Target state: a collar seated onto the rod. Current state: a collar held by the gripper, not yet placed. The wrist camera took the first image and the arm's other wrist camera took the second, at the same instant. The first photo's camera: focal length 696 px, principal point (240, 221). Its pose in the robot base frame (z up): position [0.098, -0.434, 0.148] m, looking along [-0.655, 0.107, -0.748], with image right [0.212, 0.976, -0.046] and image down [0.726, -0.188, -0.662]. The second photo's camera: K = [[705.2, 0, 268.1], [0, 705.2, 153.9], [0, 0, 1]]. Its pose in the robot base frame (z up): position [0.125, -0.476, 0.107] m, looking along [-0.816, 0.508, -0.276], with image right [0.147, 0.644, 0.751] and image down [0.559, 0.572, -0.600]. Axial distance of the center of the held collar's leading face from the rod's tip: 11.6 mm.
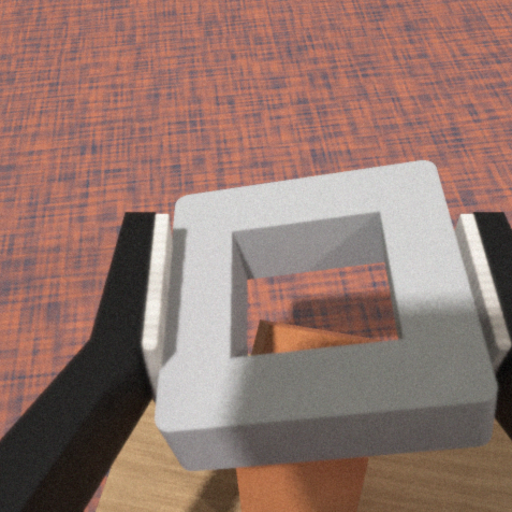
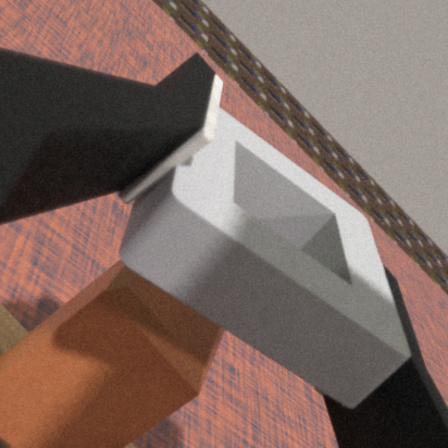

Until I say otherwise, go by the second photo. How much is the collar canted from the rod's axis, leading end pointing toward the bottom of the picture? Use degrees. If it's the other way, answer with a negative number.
9

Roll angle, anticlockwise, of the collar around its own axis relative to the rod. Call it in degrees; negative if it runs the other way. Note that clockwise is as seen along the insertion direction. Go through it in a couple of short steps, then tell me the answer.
Across its leading end, its midline runs from (137, 187) to (338, 324)
Matched to the rod, that would run from (144, 176) to (339, 340)
So it's rolled about 13° anticlockwise
So: 13

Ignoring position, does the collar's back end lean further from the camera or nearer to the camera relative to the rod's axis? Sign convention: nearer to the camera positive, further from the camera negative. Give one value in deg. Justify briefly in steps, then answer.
If it were straight, the collar would be seen about 67° from end-on
It's seen about 65° from end-on
Its back end leans 67 - 65 = 2° nearer to the camera, so its leading end points further from the camera
So: 2

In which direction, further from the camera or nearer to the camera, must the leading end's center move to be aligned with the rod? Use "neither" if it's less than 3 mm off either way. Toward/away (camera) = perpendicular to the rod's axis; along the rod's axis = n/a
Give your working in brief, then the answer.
The second photo: leading end at (242, 259), rod at (181, 302)
The first photo: leading end at (320, 328), rod at (310, 377)
Let g be the gap along the axis, d the offset away from the second photo's camera, and s the offset downward in the second photo
s ≈ 0.5 mm
In the second photo it looks 10.9 mm out along the axis: 0.88 g + 0.48 d = 10.9
In the first photo it looks 6.8 mm out along the axis: 0.48 g + 0.83 d - 0.28 s = 6.8
Solving: g = 11.4 mm, d = 1.8 mm
So: neither
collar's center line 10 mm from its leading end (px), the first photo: (310, 284)
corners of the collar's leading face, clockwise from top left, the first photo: (194, 243), (434, 211), (495, 446), (178, 473)
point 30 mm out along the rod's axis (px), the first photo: (317, 252)
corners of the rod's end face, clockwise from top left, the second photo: (161, 243), (225, 315), (203, 369), (128, 286)
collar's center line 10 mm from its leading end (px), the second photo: (286, 213)
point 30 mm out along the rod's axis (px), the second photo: (335, 185)
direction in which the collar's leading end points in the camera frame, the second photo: [-0.64, 0.71, 0.29]
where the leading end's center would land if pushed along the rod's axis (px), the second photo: (186, 301)
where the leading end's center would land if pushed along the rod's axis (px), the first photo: (317, 370)

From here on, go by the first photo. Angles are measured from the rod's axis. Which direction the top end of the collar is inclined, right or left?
It is inclined to the left.

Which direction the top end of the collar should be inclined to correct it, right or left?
It should be inclined to the right.
